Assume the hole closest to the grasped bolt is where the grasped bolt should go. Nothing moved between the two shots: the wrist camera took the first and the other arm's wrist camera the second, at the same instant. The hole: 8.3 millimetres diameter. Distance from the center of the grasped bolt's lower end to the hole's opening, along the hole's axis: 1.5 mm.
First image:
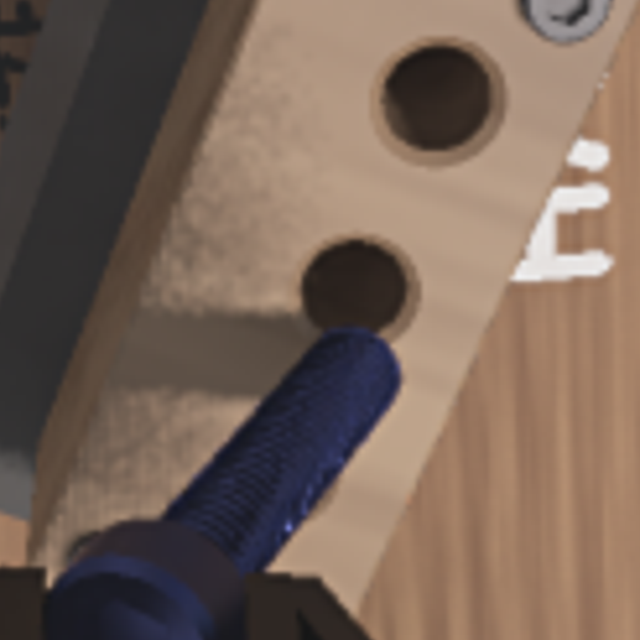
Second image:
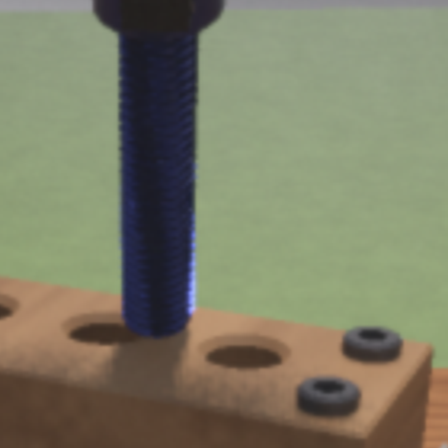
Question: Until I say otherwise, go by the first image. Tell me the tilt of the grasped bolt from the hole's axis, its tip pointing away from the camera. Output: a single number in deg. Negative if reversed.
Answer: 4
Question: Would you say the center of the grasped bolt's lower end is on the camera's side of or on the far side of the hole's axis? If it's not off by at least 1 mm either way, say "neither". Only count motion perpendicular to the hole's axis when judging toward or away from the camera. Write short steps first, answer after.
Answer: The first image: tip at (355, 370), hole at (354, 294)
The second image: tip at (157, 316), hole at (105, 328)
Let g be the gap along the axis, d the offset away from the first image's camera, and s the offset to the right in the first image
s ≈ -0.9 mm
In the first image it looks 5.8 mm out along the axis: 0.39 g + 0.92 d + 0.01 s = 5.8
In the second image it looks 1.3 mm out along the axis: 0.93 g + 0.04 d + 0.36 s = 1.3
Solving: g = 1.5 mm, d = 5.7 mm
Answer: far side
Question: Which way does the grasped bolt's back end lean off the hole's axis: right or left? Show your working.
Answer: Tip at (355, 370)
30 mm back along its center line: (216, 540)
If it were straight, that would be at (385, 557)
The difference has a component of 165.3 px left
At about 15.02 px/mm, that's 165.3 / 15.02 = 11.0 mm
Its back end leans asin(11.0 / 30) = 22° that way, so its tip points right
Answer: left
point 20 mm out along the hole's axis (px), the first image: (373, 405)
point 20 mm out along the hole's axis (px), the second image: (107, 151)
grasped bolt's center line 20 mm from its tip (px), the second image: (157, 170)
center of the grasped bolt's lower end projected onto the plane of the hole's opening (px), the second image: (156, 328)
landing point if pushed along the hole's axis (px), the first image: (354, 363)
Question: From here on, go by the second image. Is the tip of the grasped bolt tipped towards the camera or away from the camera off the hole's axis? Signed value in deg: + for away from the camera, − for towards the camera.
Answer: 22
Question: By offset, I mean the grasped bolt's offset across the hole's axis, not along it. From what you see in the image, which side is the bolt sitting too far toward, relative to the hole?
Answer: The right
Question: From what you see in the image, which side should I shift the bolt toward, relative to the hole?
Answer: The left
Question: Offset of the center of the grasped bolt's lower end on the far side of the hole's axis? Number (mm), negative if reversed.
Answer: -0.1
